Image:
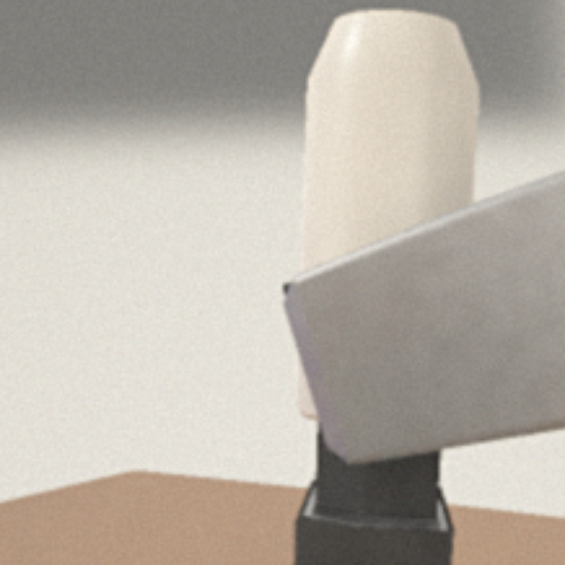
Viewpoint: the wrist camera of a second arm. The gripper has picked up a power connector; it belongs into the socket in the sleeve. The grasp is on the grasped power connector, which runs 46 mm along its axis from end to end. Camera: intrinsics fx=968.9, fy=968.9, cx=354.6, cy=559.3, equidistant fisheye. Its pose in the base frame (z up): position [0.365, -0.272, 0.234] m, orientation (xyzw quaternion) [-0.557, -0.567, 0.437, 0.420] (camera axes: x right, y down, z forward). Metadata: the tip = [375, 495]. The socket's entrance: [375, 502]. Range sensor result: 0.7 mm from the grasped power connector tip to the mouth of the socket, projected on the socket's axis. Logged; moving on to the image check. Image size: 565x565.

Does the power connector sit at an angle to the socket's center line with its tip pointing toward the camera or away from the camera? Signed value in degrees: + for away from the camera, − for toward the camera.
0
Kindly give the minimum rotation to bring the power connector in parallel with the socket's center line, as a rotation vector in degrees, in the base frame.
[0, 0, 0]
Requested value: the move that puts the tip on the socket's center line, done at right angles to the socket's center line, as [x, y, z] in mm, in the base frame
[0.0, 0.0, 0.0]
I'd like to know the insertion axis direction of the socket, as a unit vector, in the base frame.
[0.00, -0.05, -1.00]
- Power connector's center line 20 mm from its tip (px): [384, 295]
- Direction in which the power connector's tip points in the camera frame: [-0.04, 0.96, 0.27]
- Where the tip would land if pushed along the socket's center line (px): [375, 502]
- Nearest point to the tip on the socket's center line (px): [375, 495]
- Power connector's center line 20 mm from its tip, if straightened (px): [384, 295]
